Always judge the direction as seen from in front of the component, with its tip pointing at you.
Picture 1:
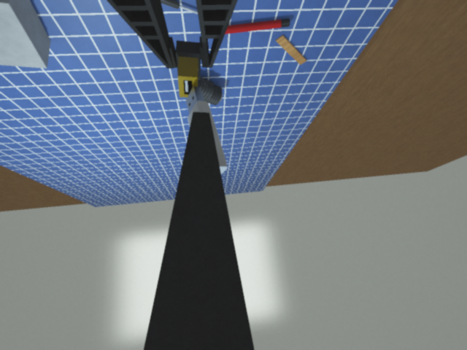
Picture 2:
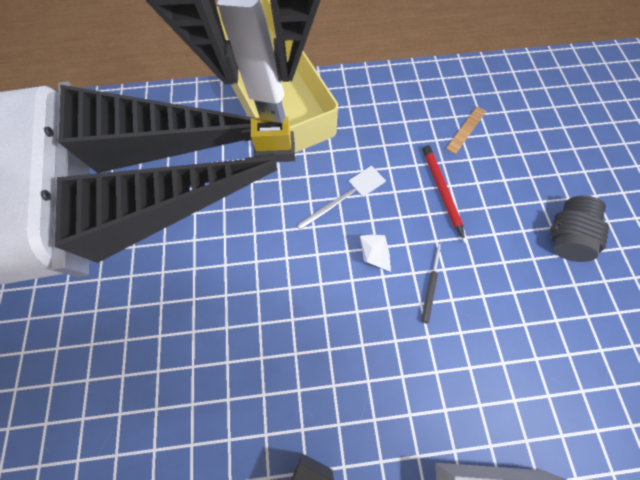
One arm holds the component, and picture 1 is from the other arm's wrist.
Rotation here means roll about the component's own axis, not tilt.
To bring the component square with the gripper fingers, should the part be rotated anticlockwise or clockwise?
clockwise

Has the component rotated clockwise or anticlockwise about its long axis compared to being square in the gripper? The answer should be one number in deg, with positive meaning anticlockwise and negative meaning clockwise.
24
